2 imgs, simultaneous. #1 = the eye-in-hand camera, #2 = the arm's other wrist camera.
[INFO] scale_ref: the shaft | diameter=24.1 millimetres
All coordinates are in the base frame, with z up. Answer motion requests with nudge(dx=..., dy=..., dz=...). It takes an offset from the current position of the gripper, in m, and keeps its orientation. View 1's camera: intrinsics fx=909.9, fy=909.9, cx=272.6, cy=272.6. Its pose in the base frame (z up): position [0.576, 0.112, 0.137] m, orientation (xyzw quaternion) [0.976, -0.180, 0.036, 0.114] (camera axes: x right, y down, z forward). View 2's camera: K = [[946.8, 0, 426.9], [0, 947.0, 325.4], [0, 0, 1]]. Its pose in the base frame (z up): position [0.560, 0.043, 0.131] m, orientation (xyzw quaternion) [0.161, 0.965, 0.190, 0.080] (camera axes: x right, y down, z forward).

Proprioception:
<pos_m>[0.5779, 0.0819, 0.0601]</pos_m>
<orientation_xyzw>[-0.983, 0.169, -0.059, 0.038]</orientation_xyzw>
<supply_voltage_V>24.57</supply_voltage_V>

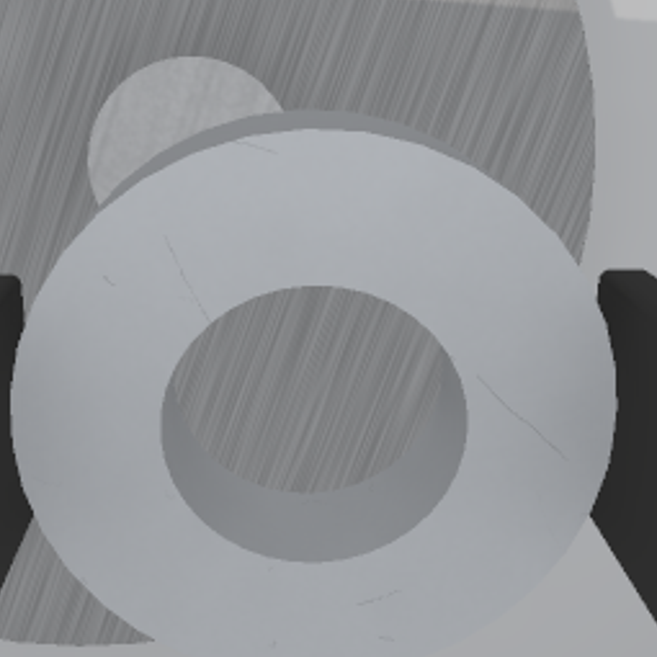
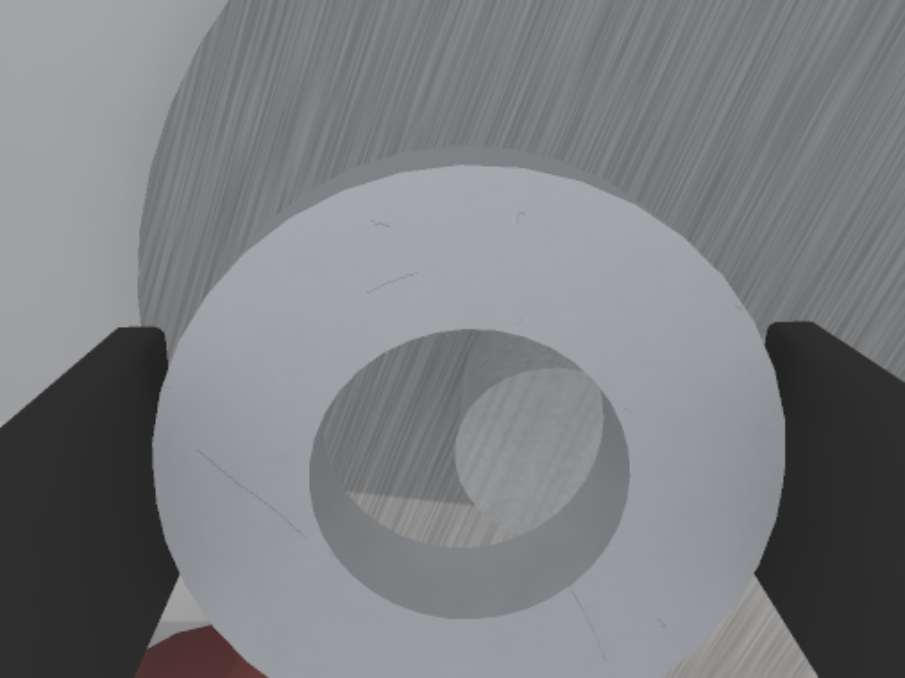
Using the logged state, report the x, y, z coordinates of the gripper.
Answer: [0.5779, 0.0819, 0.0601]

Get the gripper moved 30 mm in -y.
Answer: nudge(dx=0.0000, dy=-0.0300, dz=0.0000)

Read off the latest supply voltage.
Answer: 24.57 V
